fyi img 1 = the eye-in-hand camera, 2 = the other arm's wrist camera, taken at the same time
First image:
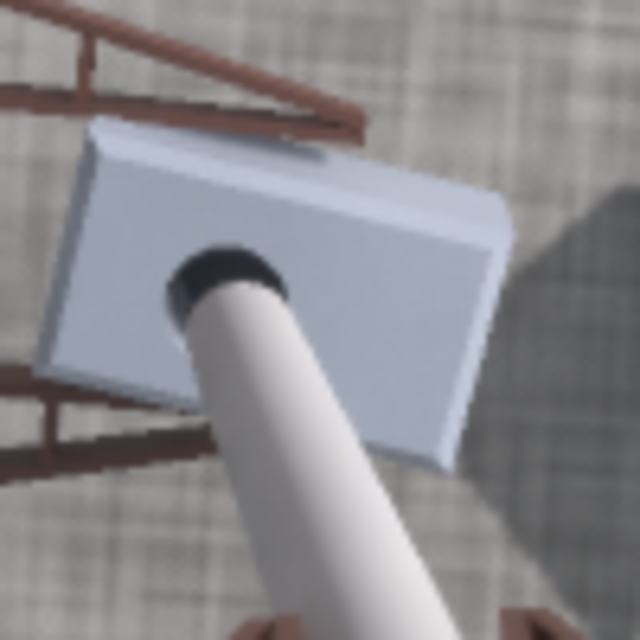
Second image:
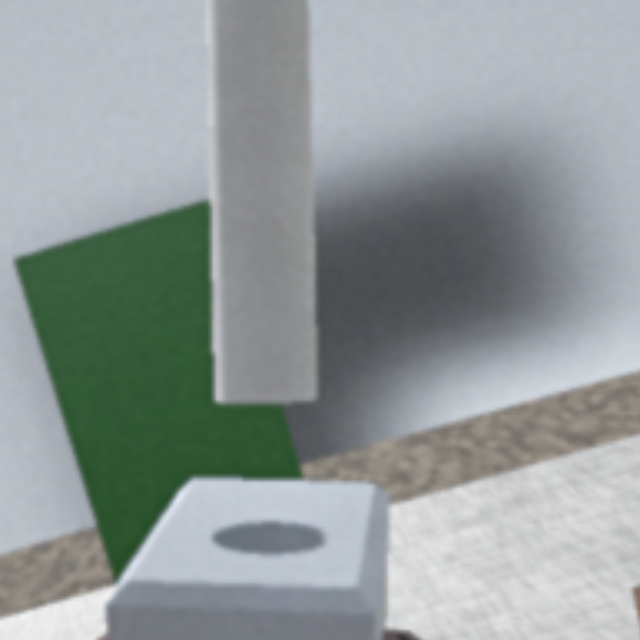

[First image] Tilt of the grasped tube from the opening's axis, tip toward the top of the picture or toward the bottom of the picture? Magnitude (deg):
0°

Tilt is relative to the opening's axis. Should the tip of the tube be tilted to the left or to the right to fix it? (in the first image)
The tip should be tilted to the right.

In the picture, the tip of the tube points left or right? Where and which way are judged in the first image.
left
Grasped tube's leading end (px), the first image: (240, 336)
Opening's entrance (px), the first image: (225, 307)
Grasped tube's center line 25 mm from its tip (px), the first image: (267, 400)
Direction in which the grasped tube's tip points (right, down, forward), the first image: [-0.11, -0.31, 0.95]
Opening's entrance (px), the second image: (270, 537)
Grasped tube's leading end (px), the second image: (266, 399)
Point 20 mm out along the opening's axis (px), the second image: (270, 345)
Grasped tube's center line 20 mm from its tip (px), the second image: (262, 203)
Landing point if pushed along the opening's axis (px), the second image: (266, 532)
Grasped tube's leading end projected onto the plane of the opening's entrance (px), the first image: (246, 306)

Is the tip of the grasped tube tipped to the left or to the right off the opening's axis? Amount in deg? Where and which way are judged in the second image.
Right, 1°
